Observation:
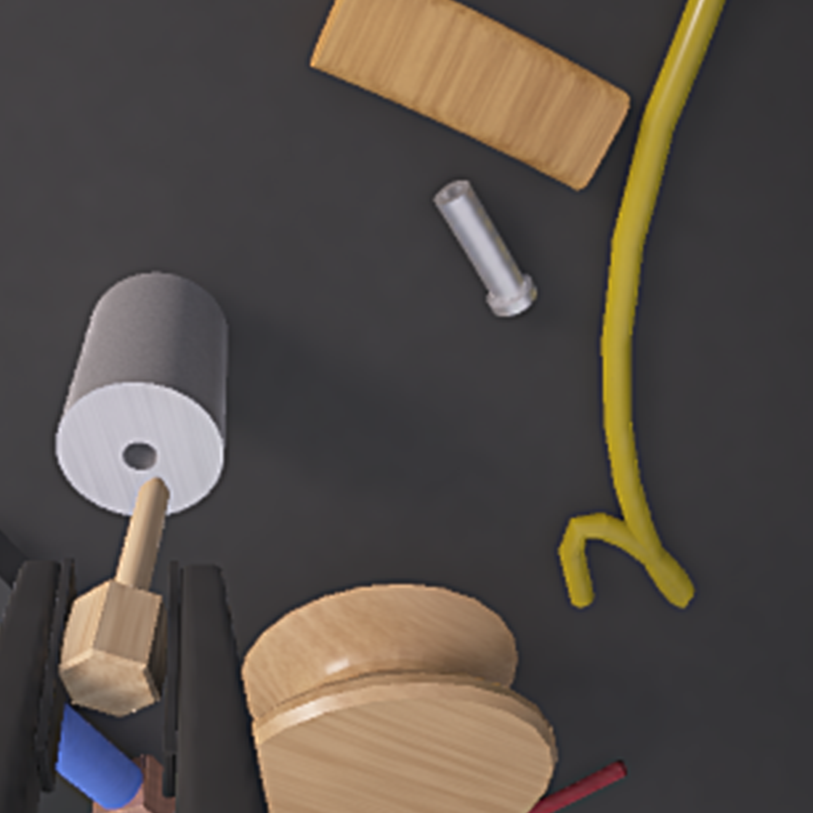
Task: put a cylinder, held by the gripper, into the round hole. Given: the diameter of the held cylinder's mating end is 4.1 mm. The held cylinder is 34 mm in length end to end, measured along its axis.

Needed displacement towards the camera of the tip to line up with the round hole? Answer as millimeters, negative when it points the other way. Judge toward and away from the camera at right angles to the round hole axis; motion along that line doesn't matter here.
-5.9
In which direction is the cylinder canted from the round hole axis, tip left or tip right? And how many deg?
right, 3.9 degrees
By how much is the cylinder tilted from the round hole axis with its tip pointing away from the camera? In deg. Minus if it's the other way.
-1.1
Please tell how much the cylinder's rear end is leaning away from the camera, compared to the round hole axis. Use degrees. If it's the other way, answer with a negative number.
1.1
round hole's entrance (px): (140, 456)
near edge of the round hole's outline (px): (142, 442)
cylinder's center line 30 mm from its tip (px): (114, 657)
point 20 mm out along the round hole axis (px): (124, 550)
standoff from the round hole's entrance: 12.2 mm
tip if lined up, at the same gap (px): (131, 511)
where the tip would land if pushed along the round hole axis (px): (164, 427)
